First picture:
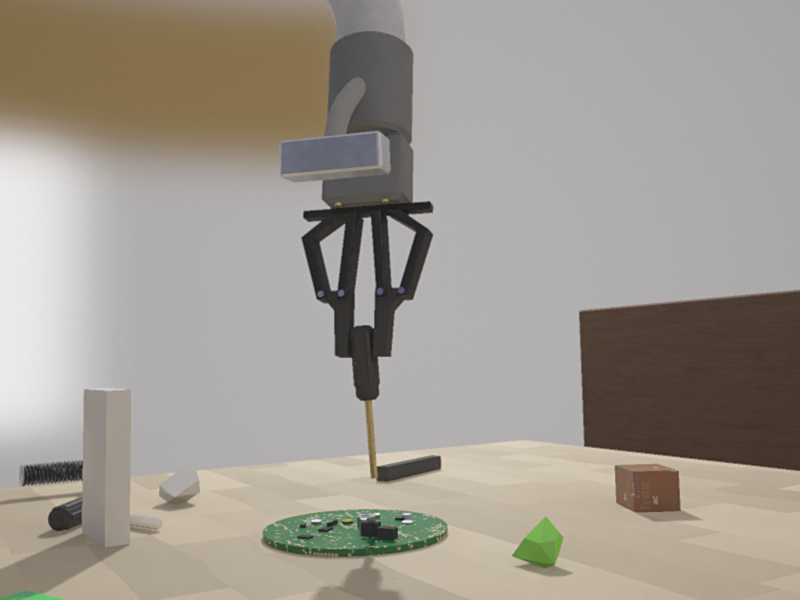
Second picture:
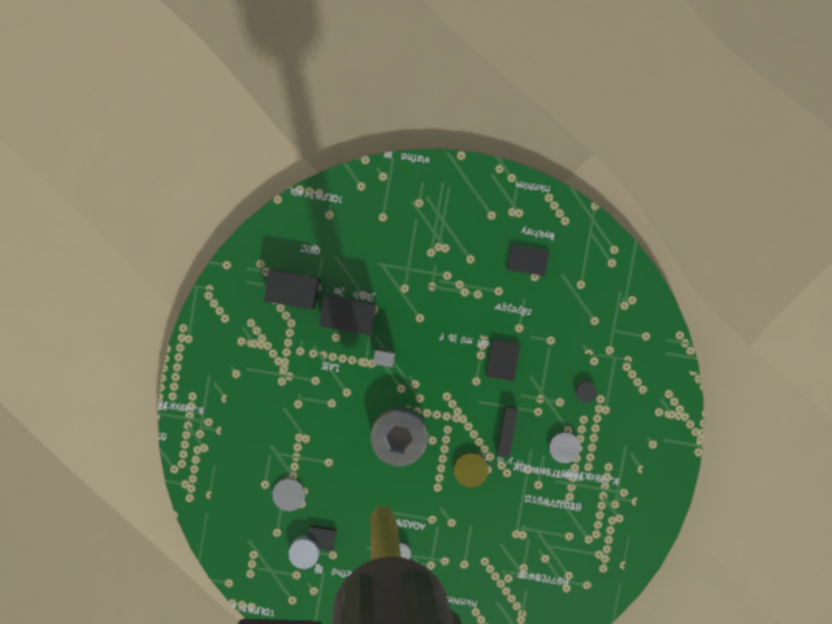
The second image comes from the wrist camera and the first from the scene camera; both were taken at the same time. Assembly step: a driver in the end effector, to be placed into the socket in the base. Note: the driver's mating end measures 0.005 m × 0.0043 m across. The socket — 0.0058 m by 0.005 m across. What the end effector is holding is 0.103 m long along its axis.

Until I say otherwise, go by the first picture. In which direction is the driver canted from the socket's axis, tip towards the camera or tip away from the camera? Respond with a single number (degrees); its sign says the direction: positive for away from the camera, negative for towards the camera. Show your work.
If it were straight, the driver would be seen about 82° from end-on
It's seen about 82° from end-on
Its back end leans 82 - 82 = 0°
Answer: 0
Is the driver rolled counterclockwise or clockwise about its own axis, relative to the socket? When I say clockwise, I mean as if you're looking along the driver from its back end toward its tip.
Counterclockwise
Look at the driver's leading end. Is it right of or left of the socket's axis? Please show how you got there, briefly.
Tip at (374, 478), socket at (366, 515)
Gap along the axis ≈ 22.6 mm
Pushed straight in, it lands at (374, 512)
Its miss has a component of 8.6 px right
Scale that way ≈ 1.51 px/mm
Offset = 8.6 / 1.51 = 5.7 mm
Answer: Right
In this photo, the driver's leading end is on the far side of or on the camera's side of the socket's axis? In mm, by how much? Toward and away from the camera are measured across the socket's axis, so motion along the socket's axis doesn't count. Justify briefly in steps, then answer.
Tip at (374, 478), socket at (366, 515)
Gap along the axis ≈ 22.6 mm
Pushed straight in, it lands at (374, 512)
Its miss has a component of 3.0 px away from the camera
Scale that way ≈ 0.3 px/mm
Offset = 3.0 / 0.3 = 10.0 mm
Answer: Far side, 10.0 mm
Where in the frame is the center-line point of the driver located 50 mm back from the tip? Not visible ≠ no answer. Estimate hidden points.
(368, 403)
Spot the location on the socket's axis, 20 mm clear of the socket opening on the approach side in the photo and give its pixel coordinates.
(365, 484)
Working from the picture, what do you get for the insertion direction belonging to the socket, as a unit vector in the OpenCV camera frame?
[0.02, 1.00, -0.08]
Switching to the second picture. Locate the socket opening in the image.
(399, 438)
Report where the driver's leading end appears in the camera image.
(382, 517)
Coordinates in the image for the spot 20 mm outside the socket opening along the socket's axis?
(396, 456)
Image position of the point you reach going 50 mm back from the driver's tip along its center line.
(390, 601)
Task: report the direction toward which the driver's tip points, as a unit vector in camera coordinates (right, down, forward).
[-0.05, -0.04, 1.00]
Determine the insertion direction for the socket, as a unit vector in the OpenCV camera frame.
[0.01, -0.05, 1.00]
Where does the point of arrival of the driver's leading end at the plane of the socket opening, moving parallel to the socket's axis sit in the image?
(387, 490)
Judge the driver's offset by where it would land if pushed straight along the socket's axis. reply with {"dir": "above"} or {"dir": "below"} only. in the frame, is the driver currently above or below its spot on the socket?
{"dir": "below"}
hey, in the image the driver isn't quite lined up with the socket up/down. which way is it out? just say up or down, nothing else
down
